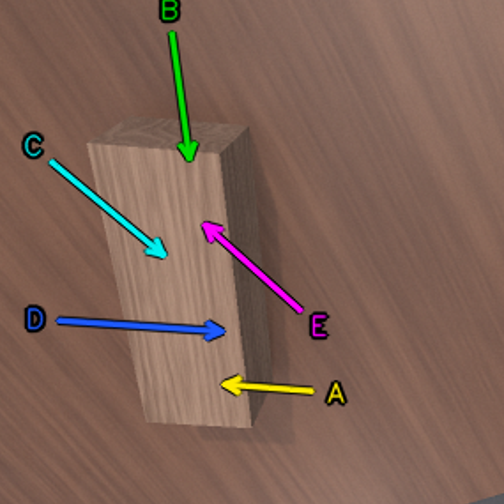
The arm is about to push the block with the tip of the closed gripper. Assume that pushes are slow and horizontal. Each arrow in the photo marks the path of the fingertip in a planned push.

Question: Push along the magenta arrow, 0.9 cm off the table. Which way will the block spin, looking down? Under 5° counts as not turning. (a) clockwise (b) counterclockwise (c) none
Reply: b
